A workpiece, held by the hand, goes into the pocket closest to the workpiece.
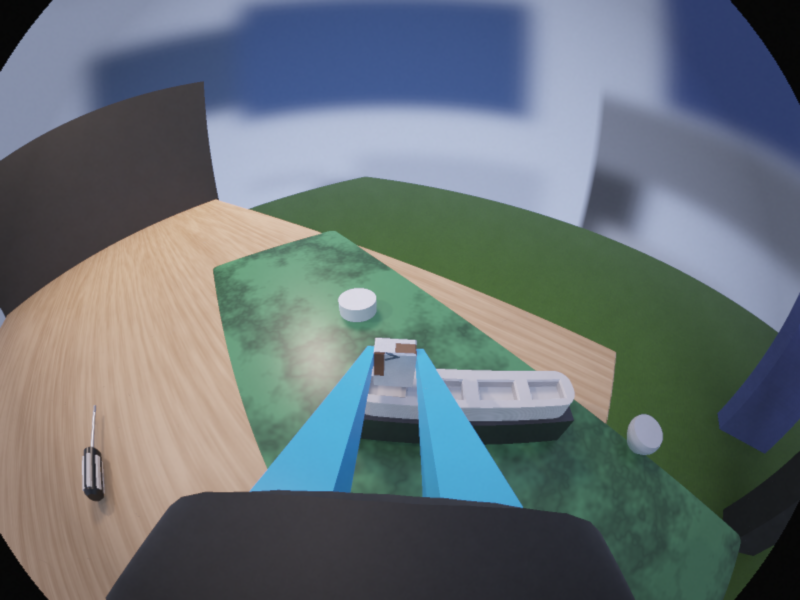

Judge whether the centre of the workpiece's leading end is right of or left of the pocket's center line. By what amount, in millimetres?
Right, 4.4 mm
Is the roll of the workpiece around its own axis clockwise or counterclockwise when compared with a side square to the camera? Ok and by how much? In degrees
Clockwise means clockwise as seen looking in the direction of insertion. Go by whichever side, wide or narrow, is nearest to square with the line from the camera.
0°
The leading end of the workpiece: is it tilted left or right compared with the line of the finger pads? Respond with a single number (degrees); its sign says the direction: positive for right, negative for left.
0
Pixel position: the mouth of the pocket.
(386, 385)
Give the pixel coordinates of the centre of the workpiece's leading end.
(393, 379)
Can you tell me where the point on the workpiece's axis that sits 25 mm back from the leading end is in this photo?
(395, 348)
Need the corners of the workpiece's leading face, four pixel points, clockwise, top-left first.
(376, 371), (410, 373), (410, 387), (375, 384)
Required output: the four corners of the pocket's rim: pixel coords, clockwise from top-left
(368, 374), (407, 377), (405, 396), (364, 392)
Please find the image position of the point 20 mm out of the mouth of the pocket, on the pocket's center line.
(385, 363)
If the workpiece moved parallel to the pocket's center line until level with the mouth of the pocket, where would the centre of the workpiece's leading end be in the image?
(393, 385)
